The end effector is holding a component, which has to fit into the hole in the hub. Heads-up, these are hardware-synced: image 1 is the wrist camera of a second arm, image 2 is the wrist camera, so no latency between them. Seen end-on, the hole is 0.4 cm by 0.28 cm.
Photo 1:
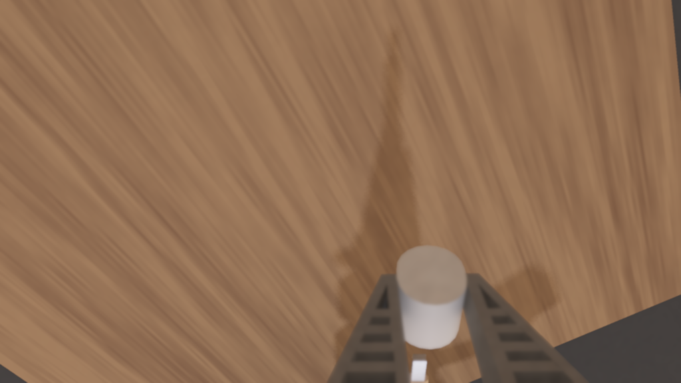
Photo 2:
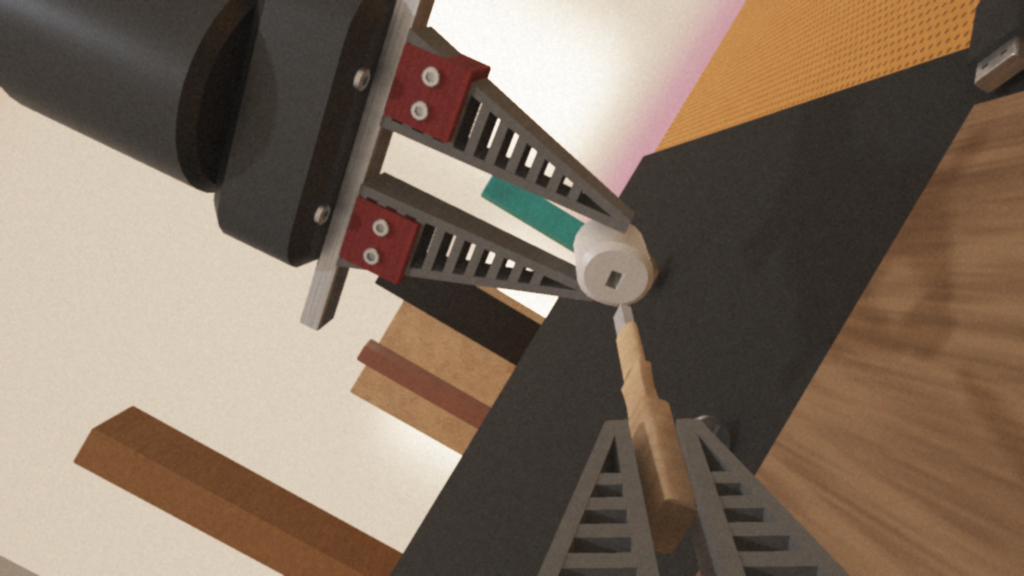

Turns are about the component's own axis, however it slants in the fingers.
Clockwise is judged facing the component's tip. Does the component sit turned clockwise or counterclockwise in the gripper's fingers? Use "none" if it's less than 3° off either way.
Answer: counterclockwise

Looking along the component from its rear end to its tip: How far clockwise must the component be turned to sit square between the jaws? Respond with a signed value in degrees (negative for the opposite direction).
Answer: -23.2

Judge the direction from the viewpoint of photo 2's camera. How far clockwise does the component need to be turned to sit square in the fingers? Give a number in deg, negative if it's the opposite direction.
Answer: -23.2

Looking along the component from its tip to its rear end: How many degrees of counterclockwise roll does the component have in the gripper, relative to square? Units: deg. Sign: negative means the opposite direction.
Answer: 23.2
